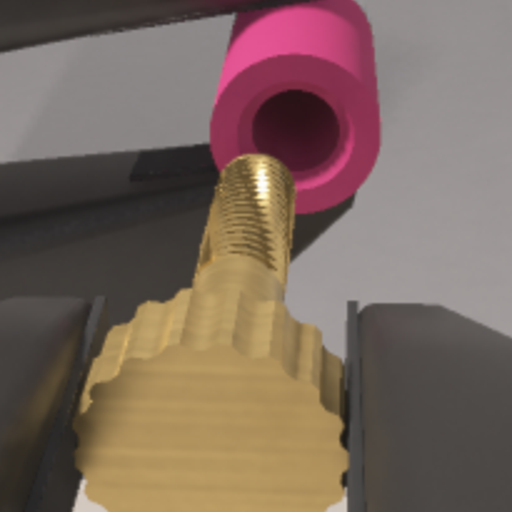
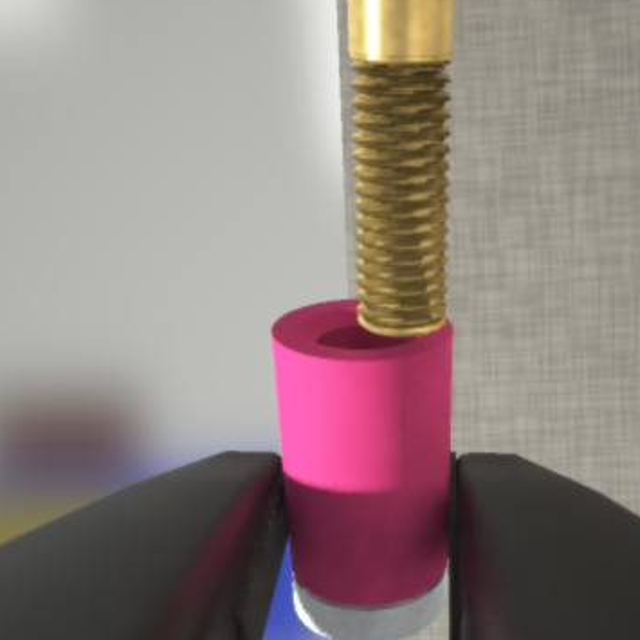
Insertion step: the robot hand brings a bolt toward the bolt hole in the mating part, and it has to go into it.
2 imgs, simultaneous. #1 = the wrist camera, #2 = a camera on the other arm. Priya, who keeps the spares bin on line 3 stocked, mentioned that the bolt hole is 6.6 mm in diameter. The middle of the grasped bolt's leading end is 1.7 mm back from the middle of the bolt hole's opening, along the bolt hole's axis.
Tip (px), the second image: (402,321)

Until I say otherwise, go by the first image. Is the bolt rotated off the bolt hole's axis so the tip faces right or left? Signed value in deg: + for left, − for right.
-1
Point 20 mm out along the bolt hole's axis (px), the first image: (285,268)
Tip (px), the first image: (256,188)
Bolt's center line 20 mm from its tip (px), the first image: (231,333)
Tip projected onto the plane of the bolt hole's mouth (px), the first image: (257,179)
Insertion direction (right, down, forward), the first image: [0.04, -0.53, 0.85]
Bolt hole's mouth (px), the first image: (295,136)
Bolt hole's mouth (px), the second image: (363,327)

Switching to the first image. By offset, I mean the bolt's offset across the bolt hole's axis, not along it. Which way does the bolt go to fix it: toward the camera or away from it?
Toward the camera, 3.7 mm.
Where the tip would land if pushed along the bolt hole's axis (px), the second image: (402,345)

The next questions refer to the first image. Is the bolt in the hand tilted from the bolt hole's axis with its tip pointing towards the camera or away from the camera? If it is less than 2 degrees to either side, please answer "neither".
neither
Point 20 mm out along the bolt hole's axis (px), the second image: (353,1)
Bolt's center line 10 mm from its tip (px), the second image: (401,162)
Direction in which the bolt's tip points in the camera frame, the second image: [-0.03, 0.86, 0.51]

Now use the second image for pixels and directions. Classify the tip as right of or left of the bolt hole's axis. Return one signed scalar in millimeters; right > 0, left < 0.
2.7

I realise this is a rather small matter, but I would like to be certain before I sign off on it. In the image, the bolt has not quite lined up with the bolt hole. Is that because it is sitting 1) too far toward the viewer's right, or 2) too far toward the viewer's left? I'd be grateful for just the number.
1
